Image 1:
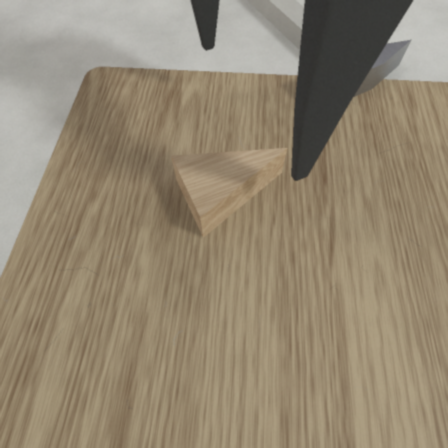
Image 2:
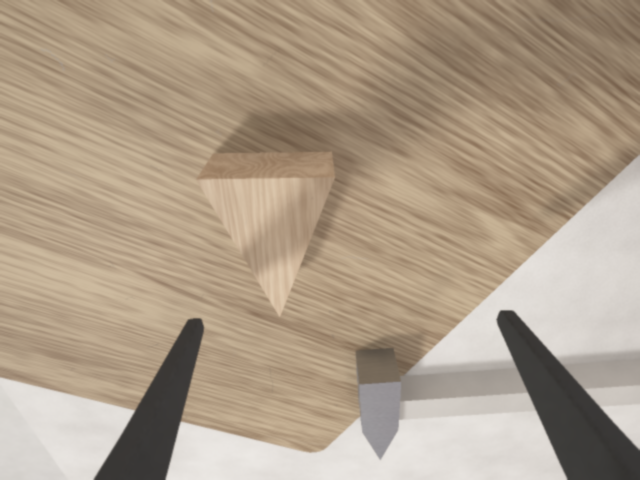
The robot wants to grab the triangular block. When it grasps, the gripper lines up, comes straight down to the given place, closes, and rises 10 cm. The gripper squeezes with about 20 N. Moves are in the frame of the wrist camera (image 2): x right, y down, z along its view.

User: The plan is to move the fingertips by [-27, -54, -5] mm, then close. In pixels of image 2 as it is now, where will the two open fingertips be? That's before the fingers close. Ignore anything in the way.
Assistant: [120, 172] and [426, 163]

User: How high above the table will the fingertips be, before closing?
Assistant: 10 mm

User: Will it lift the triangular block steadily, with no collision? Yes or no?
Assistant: Yes

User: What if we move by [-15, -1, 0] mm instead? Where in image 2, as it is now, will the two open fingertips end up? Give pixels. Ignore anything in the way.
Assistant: [162, 320] and [456, 312]

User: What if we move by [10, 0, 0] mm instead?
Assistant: [231, 323] and [526, 315]

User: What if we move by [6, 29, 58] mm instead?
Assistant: [251, 353] and [454, 347]
